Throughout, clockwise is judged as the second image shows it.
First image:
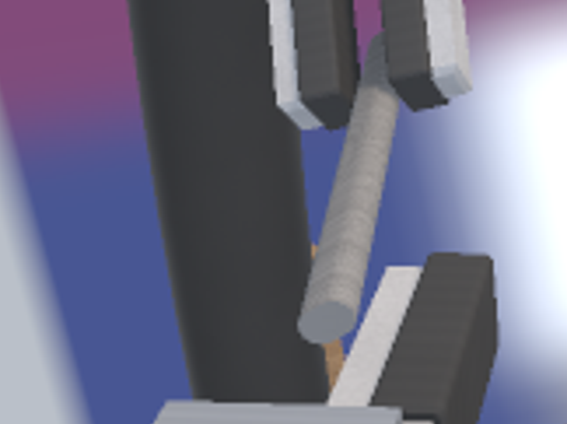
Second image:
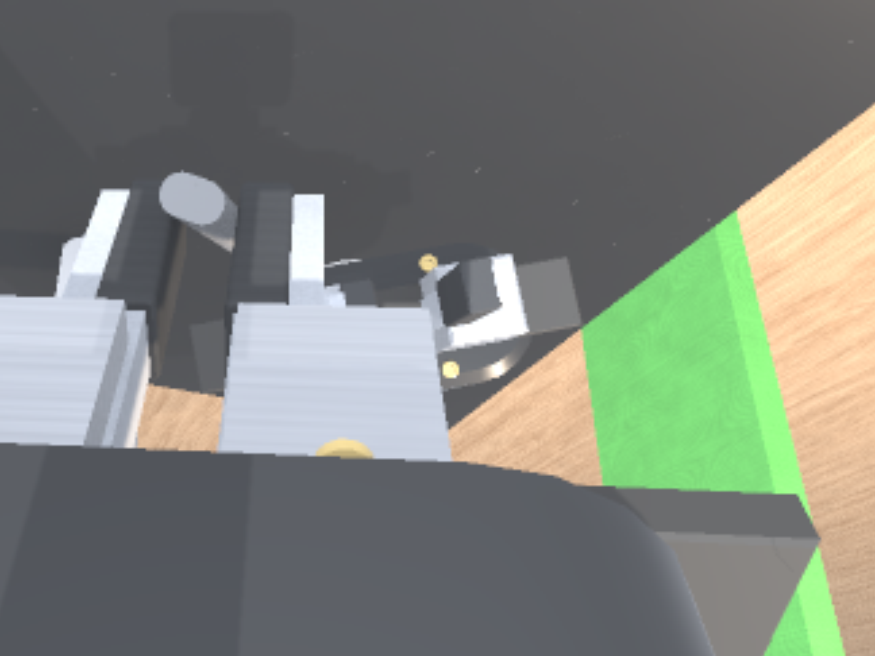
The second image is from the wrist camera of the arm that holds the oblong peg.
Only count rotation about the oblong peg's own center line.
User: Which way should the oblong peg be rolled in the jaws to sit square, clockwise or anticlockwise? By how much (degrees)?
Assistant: 19 degrees anticlockwise
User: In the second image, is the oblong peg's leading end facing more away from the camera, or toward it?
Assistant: away
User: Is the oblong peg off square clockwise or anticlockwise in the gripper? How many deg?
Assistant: 19 degrees clockwise
